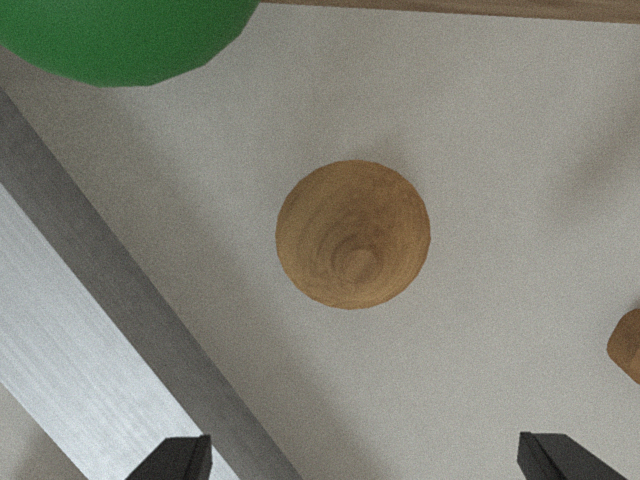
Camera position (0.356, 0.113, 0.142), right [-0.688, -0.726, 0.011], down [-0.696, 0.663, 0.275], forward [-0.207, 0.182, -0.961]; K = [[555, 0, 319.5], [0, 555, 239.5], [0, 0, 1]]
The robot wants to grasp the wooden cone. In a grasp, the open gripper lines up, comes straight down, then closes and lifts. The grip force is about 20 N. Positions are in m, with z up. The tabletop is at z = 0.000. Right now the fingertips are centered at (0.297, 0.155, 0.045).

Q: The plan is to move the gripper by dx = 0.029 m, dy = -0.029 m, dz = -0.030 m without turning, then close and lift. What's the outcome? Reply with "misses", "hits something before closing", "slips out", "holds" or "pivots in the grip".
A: slips out

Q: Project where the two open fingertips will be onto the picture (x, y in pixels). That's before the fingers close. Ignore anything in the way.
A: (231, 216) and (496, 214)

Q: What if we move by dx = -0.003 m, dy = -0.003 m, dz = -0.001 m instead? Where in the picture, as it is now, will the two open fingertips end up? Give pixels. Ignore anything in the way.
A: (233, 448) and (536, 445)
